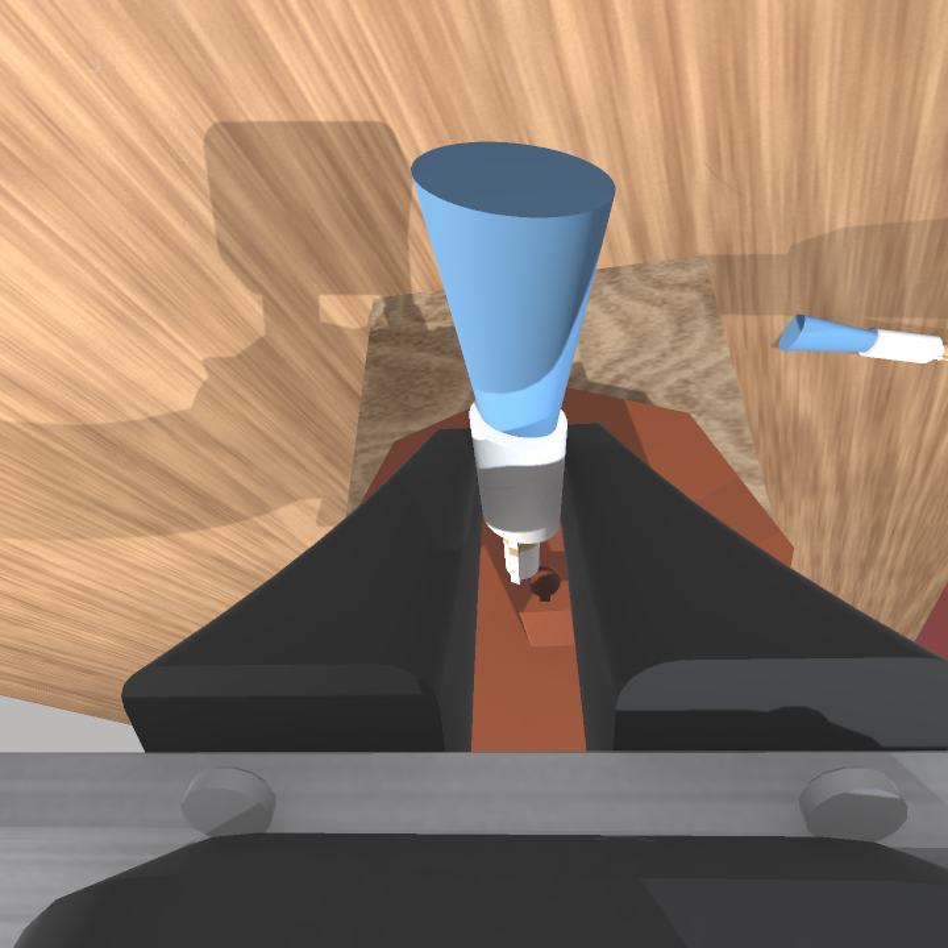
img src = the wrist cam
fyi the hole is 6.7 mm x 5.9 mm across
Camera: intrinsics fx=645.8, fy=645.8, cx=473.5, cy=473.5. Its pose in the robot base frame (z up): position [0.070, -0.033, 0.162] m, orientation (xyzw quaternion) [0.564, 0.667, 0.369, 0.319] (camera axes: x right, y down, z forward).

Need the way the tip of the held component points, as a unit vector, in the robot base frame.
[0.97, 0.24, 0.00]
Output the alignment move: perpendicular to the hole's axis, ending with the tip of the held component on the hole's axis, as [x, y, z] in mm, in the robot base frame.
[-0.9, 2.5, -1.0]
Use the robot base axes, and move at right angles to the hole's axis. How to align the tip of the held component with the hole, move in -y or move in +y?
+y
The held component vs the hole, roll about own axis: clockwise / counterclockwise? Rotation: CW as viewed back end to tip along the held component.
clockwise
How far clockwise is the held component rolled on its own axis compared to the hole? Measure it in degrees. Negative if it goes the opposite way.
20
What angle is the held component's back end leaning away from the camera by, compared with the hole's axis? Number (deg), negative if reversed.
-1
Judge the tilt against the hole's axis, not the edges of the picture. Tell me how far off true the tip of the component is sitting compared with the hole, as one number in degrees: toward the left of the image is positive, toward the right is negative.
6°
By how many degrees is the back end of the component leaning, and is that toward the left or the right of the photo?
6°, toward the right.
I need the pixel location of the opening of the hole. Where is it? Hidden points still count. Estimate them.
(544, 581)
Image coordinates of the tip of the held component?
(522, 564)
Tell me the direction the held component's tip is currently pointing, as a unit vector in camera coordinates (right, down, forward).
[0.08, 0.52, 0.85]
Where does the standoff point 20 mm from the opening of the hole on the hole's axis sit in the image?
(532, 530)
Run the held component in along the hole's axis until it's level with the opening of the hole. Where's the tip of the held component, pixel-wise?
(529, 587)
